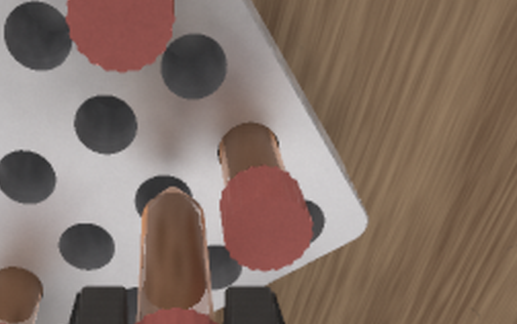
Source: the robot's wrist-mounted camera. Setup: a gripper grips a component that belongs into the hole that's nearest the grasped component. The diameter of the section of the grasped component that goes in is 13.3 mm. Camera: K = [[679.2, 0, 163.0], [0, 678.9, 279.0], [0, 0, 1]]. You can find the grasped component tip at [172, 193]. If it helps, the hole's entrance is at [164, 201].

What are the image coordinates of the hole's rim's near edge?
[163, 175]
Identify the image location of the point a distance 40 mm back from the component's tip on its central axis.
[175, 300]
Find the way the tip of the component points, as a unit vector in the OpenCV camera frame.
[0.00, -0.58, 0.81]
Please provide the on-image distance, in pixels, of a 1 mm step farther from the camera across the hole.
3.7
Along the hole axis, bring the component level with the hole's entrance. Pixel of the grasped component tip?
[172, 177]
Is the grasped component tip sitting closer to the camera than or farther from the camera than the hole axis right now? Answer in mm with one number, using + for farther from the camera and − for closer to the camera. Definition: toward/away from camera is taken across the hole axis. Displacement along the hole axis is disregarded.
-6.3
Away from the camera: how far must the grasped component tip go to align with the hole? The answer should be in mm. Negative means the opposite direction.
6.3
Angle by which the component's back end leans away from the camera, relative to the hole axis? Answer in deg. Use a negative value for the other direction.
0
